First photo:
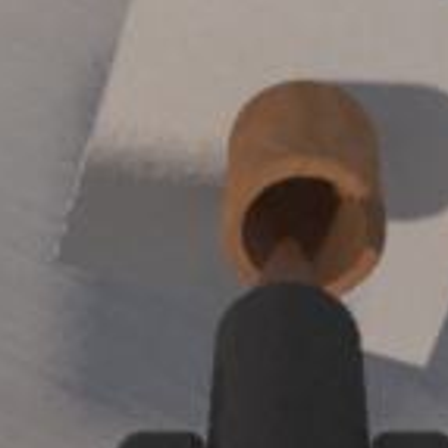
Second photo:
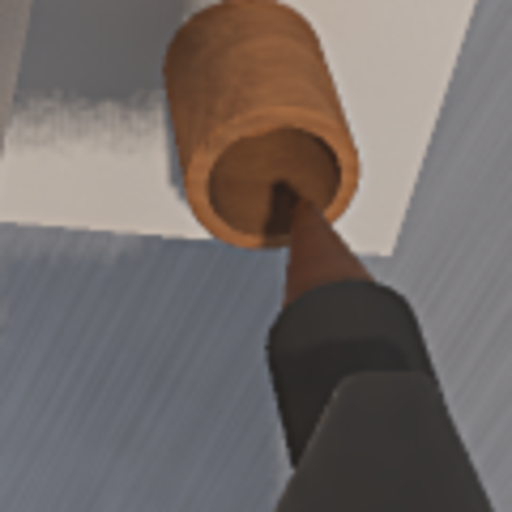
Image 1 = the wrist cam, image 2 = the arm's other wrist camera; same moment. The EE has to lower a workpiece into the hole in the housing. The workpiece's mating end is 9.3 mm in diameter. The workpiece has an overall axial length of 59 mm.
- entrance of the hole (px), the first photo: (304,232)
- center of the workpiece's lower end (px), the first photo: (288,247)
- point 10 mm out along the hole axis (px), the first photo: (305,286)
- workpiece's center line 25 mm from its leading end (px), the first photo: (288,406)
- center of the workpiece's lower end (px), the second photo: (304,208)
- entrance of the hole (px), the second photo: (274,182)
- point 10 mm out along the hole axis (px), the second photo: (293,255)
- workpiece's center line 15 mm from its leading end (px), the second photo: (338,327)
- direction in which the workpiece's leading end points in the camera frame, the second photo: [-0.21, -0.52, 0.83]
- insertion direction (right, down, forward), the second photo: [-0.21, -0.52, 0.83]
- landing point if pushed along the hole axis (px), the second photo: (292,165)
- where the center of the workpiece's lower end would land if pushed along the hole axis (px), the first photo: (288,216)

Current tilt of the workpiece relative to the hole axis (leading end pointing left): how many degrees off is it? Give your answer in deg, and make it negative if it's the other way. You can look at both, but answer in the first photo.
0

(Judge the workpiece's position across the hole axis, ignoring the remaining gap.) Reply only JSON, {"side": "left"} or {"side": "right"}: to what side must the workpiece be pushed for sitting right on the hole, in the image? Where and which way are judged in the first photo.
{"side": "right"}

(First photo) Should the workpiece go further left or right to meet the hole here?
right

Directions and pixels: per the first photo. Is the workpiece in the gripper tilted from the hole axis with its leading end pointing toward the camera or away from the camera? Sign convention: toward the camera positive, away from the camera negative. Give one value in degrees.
0

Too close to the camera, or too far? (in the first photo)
Too close.

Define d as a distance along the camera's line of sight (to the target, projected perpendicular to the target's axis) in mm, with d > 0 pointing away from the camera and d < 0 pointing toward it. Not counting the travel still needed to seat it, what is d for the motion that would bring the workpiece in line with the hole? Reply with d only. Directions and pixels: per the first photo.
2
